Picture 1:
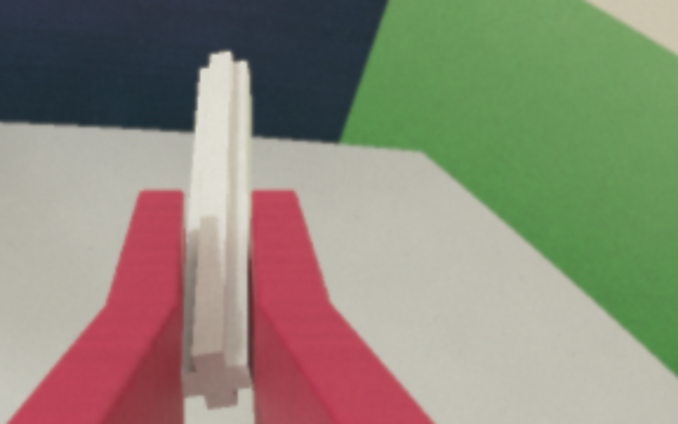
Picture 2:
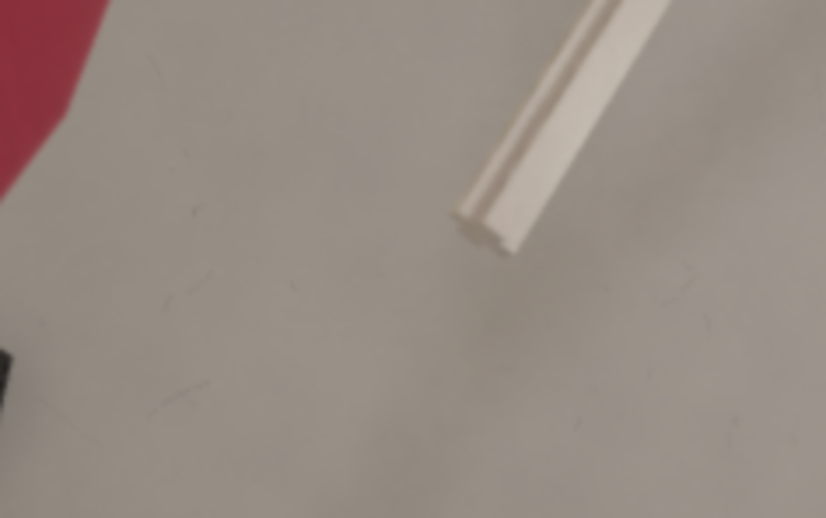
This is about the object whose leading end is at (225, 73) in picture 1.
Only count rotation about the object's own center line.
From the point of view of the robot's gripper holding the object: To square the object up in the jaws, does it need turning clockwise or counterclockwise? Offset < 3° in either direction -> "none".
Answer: Clockwise
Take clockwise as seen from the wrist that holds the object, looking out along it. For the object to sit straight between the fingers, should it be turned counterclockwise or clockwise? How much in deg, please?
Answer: Clockwise, 11.9°
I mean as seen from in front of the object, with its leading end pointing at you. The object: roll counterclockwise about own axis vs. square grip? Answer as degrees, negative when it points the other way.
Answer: -11.9
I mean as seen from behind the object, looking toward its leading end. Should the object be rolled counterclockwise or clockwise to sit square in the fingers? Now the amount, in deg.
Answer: Clockwise, 11.9°
